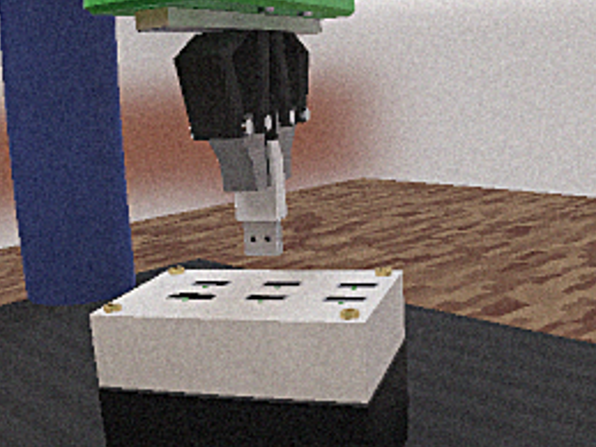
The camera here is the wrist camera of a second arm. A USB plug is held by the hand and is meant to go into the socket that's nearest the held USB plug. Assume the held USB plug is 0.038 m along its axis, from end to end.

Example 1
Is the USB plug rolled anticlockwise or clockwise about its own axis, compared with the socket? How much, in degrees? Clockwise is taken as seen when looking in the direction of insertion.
Unclear from this view: probably between 15° clockwise and 15° anticlockwise. I'd look again from closer, or from another side.
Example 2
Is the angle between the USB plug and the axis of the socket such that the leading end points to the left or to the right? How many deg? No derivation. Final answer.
0°
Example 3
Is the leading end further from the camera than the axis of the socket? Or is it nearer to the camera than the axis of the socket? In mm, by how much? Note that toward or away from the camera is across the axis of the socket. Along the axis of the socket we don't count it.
Can't tell exactly from this view: somewhere between 5.0 mm nearer and 9.0 mm further. I'd look again from closer, or from another side.
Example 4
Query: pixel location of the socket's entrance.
(282, 284)
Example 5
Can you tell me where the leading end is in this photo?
(264, 254)
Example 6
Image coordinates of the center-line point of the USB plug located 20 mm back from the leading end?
(259, 195)
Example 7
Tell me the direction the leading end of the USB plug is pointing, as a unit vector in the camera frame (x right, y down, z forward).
[0.08, 0.98, 0.21]
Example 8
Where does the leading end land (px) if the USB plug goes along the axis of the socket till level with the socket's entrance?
(266, 287)
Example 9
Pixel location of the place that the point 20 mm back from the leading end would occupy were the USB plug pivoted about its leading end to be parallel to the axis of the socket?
(259, 195)
